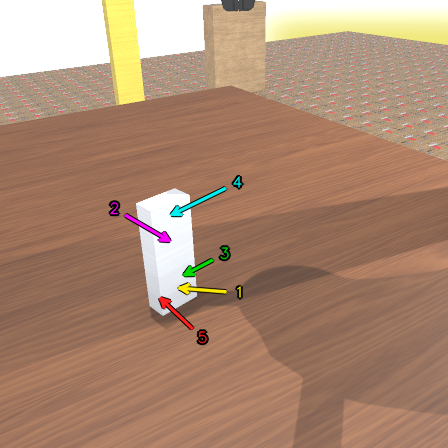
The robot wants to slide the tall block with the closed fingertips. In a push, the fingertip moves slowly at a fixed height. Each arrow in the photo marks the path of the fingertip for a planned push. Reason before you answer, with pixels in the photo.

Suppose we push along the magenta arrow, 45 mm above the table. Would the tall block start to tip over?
Center of mass: [168, 253]
Path: [126, 215] to [168, 240]
The push is 45 mm up, and the edge of the base is 7 mm past the center of mass.
Tipping takes table friction over about 0.2, and most tables have more.
Answer: Yes
